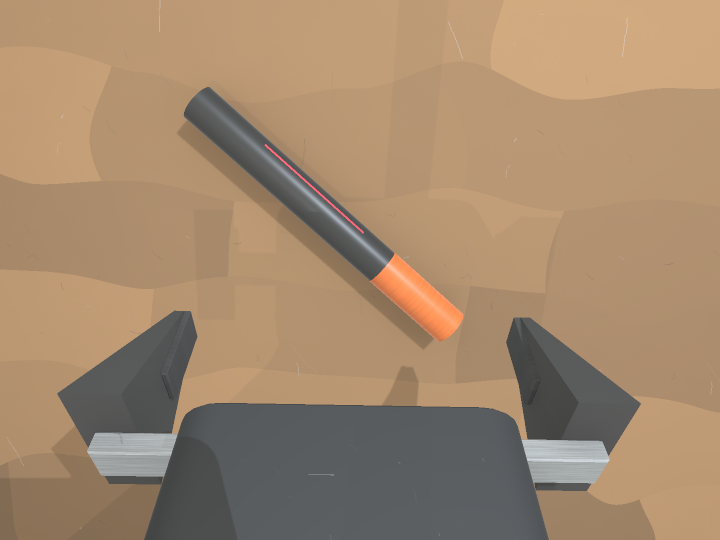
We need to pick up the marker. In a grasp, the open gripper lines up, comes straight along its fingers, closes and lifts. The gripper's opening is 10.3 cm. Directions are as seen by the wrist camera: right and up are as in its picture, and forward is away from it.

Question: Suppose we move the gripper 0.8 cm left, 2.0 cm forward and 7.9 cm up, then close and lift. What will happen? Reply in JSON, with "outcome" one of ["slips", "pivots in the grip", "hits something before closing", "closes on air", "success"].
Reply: {"outcome": "closes on air"}

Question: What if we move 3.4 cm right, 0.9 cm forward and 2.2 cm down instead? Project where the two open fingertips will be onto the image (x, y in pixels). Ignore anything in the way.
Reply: (302, 383) and (600, 389)

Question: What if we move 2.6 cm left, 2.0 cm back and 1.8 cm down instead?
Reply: (79, 395) and (438, 401)
